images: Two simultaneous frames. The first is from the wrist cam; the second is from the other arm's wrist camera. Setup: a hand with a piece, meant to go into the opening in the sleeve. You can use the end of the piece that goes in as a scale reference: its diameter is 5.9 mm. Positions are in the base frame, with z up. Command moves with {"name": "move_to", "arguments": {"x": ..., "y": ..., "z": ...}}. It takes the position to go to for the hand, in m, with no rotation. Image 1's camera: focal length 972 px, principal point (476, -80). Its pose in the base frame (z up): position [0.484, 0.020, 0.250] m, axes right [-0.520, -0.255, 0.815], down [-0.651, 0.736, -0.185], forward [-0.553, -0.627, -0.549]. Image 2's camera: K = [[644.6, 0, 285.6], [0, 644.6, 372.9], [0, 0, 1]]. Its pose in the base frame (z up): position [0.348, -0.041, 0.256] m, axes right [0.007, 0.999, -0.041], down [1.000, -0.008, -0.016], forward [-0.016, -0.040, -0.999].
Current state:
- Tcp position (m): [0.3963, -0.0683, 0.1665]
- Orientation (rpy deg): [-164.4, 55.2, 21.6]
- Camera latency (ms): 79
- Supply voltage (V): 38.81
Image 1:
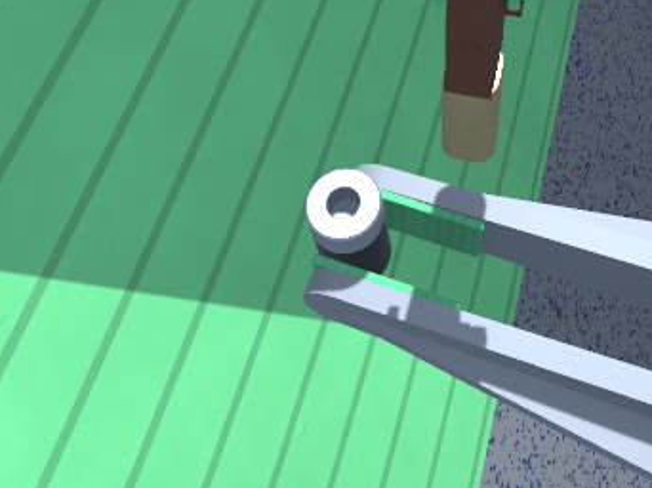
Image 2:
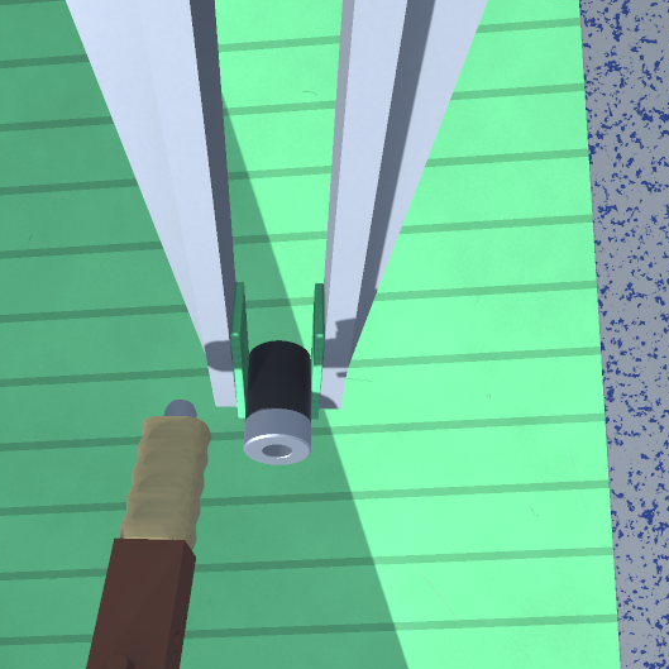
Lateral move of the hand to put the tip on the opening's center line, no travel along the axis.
{"name": "move_to", "arguments": {"x": 0.4069, "y": -0.0516, "z": 0.1495}}
